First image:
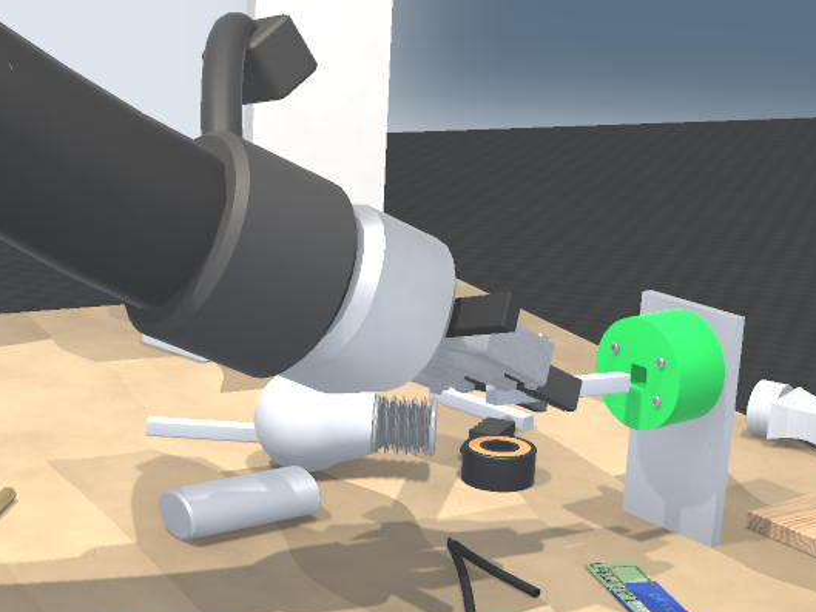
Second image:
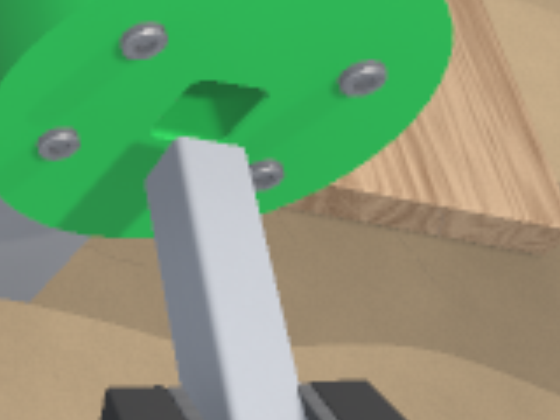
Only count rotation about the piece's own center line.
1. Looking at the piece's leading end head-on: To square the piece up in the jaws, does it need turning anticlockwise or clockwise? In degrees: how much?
clockwise, 12°
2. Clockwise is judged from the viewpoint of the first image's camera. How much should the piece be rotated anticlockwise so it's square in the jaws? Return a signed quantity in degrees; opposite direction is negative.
12
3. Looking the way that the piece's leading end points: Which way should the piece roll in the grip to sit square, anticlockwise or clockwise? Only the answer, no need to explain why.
anticlockwise
